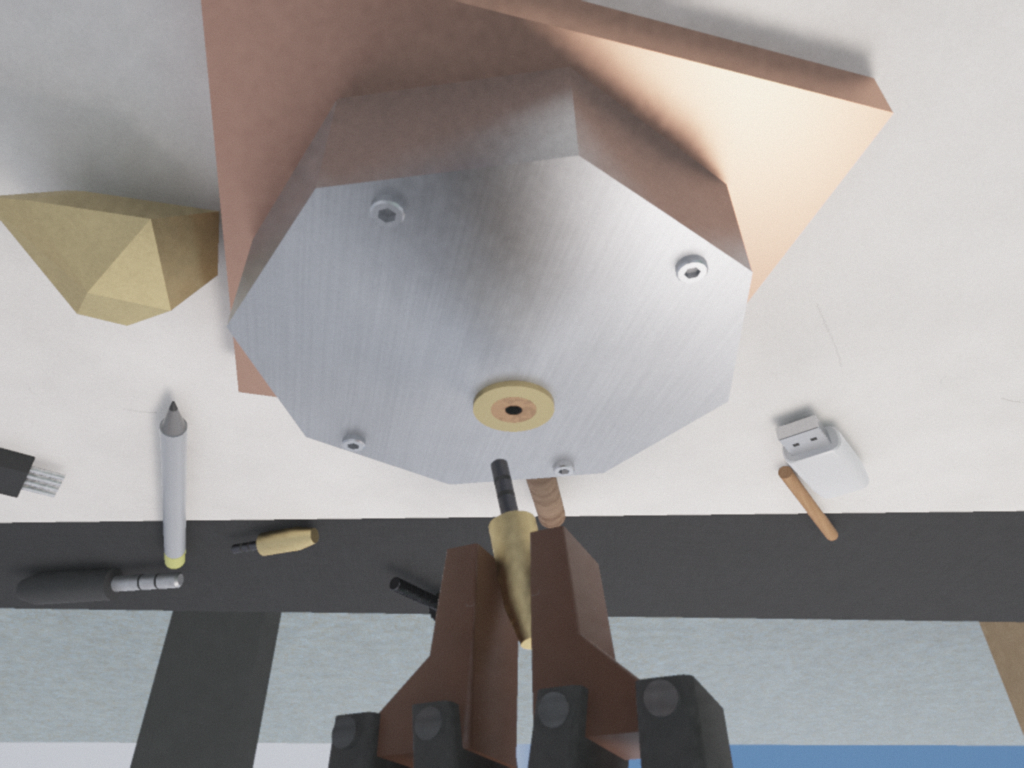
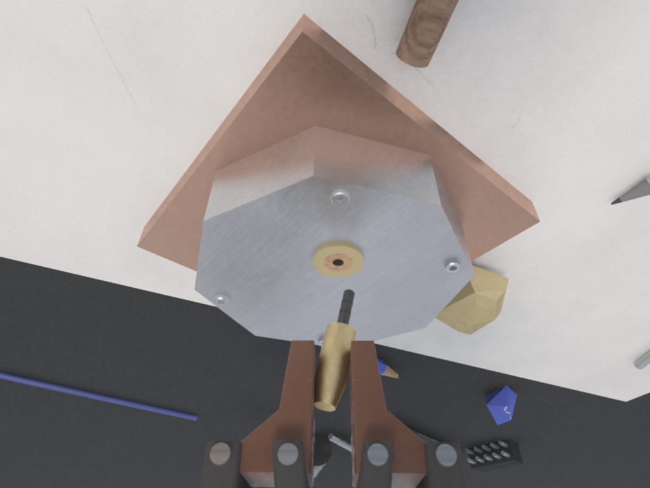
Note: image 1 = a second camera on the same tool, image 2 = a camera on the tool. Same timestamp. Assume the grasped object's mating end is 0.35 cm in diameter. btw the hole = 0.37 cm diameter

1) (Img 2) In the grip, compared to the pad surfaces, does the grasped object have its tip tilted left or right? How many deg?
Right, 12 degrees

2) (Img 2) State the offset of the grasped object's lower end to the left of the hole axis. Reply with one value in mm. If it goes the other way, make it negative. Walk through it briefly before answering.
Tip at [349, 291], hole at [338, 262]
Gap along the axis ≈ 11.4 mm
Pushed straight in, it lands at [348, 262]
Its miss has a component of 10.5 px right
Scale that way ≈ 3.06 px/mm
Offset = 10.5 / 3.06 = 3.4 mm
Answer: -3.4

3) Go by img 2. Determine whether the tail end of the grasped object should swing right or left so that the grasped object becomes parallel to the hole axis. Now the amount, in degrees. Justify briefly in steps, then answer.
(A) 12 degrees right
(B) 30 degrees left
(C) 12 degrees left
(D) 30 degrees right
Tip at [349, 291]
30 mm back along its center line: [329, 382]
If it were straight, that would be at [352, 384]
The difference has a component of 22.6 px left
At about 3.74 px/mm, that's 22.6 / 3.74 = 6.0 mm
Its tail end leans asin(6.0 / 30) = 12° that way, so its tip points right
Answer: A
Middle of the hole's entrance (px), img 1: [513, 410]
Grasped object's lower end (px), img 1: [498, 462]
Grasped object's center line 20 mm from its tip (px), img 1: [518, 552]
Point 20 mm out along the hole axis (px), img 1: [514, 497]
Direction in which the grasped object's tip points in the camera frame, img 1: [-0.19, -0.74, 0.64]
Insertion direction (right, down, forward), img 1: [-0.01, -0.81, 0.59]
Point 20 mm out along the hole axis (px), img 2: [338, 315]
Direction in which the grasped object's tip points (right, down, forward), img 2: [0.21, -0.75, 0.63]
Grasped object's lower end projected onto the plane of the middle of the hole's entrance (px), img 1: [498, 414]

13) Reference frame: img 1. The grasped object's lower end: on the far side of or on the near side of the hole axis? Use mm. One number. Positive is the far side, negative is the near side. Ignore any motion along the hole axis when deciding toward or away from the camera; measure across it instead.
+1.5

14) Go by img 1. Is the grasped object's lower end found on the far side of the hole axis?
Yes
